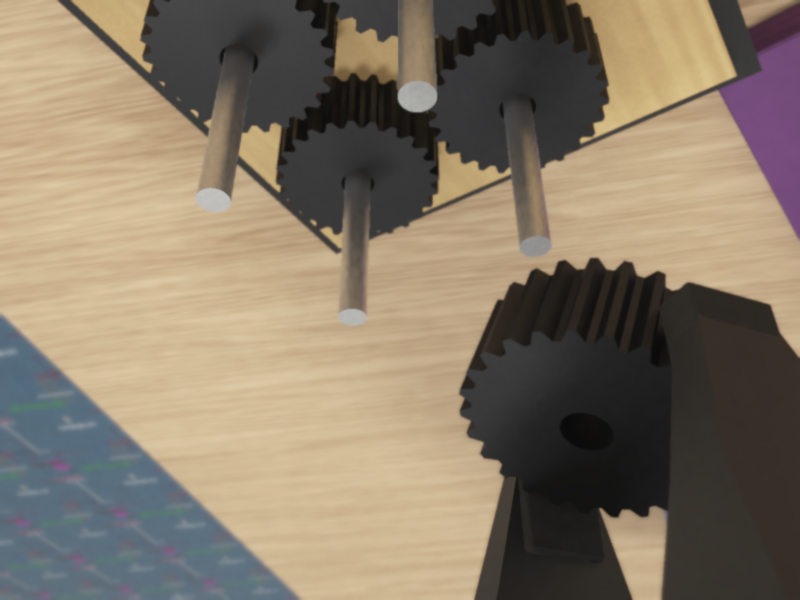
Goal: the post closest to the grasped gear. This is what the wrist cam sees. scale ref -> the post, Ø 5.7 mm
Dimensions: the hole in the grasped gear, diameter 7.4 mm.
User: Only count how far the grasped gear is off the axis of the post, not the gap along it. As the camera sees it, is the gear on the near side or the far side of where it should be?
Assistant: the near side

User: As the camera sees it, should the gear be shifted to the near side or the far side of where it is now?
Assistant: the far side

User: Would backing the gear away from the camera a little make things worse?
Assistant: No

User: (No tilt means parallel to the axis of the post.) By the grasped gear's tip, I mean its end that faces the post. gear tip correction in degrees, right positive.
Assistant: -17

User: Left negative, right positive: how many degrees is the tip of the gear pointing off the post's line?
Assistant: 17°

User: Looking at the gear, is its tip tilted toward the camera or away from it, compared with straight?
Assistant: away

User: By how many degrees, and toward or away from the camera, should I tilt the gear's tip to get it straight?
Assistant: 16 degrees, toward the camera.

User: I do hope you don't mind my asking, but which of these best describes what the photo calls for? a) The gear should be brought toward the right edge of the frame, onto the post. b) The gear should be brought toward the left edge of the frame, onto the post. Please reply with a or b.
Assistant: b
